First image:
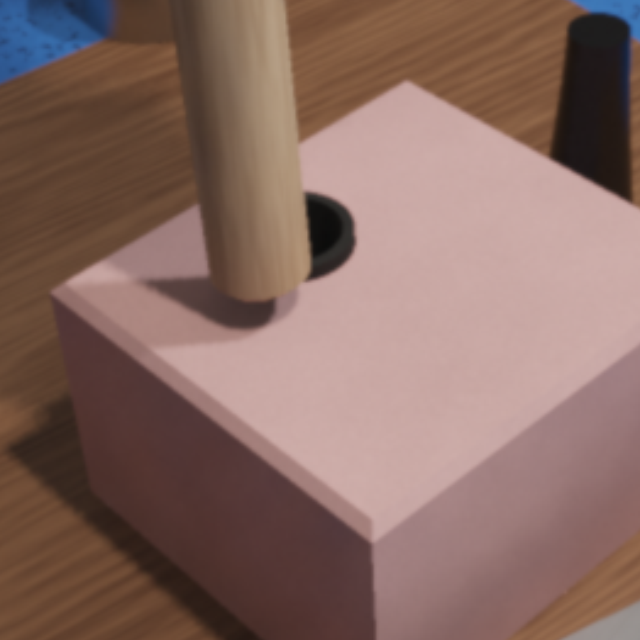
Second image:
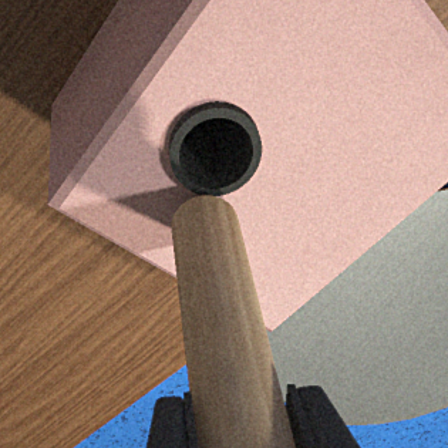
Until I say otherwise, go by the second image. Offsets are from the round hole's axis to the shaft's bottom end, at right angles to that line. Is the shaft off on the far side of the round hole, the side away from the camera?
Yes
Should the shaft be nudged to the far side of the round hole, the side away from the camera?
No
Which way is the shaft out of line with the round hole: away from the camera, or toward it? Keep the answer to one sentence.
It is out of line away from the camera.
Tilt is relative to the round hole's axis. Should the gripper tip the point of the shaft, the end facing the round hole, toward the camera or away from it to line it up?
Toward the camera
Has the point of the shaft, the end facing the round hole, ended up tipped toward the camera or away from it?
Away from it
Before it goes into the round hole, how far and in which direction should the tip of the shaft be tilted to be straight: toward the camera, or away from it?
4° toward the camera
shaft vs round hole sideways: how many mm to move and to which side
6 mm, right
